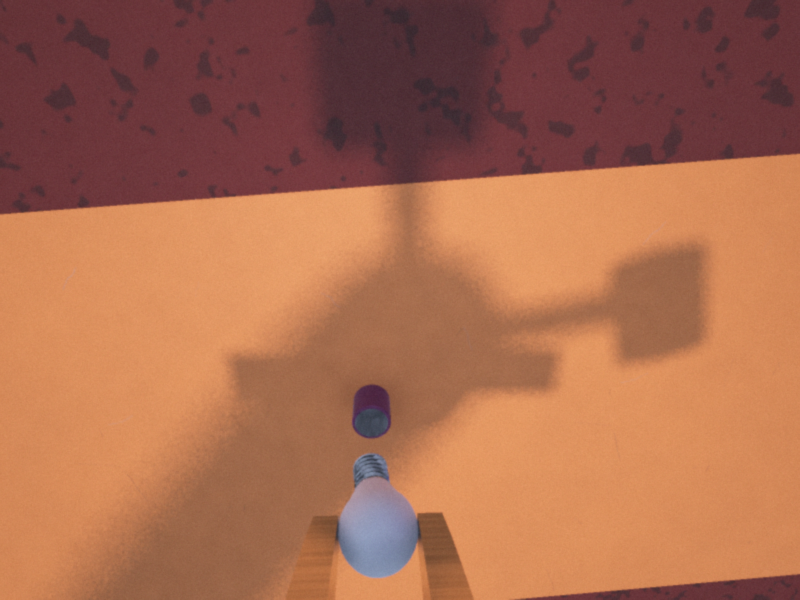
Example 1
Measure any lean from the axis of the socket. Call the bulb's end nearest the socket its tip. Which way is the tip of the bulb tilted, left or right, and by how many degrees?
Left, 6 degrees

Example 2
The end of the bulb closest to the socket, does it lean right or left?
It leans left.

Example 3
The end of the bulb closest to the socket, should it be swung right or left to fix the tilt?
It should be swung right.
